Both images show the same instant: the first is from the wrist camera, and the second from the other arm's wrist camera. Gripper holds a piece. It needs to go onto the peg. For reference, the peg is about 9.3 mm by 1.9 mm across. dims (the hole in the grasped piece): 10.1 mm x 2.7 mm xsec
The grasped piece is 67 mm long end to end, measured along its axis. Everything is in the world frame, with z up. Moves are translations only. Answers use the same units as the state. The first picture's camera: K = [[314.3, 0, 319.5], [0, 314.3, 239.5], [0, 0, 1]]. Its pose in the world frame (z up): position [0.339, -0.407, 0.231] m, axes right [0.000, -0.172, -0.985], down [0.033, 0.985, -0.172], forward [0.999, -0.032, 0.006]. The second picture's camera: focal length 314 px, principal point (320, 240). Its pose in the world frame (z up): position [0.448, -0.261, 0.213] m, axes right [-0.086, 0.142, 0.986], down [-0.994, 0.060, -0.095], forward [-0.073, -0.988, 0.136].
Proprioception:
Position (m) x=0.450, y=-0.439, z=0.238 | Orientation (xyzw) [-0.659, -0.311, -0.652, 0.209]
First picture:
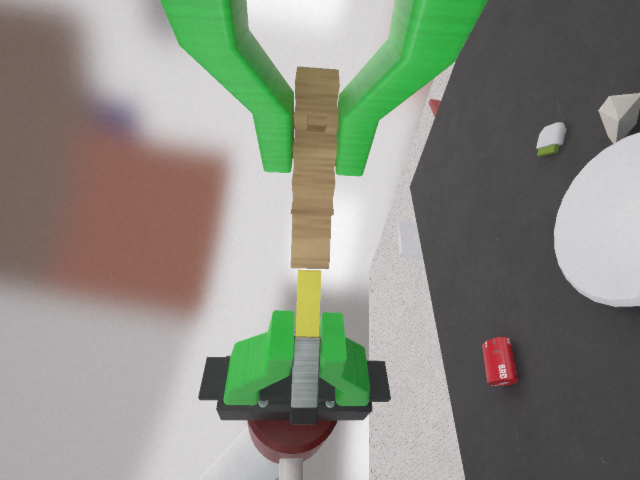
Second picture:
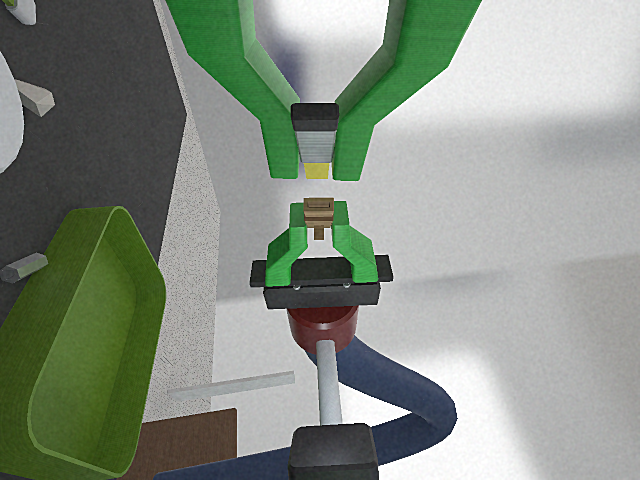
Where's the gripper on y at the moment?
-0.439 m
